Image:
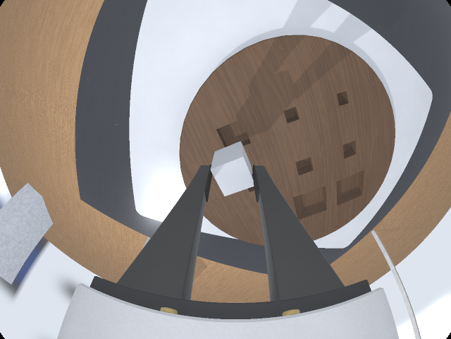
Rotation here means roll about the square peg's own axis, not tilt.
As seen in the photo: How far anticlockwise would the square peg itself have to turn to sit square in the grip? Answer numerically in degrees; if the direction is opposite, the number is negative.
-23
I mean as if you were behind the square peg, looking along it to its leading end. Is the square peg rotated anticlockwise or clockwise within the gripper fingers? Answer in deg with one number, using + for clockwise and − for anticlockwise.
-23
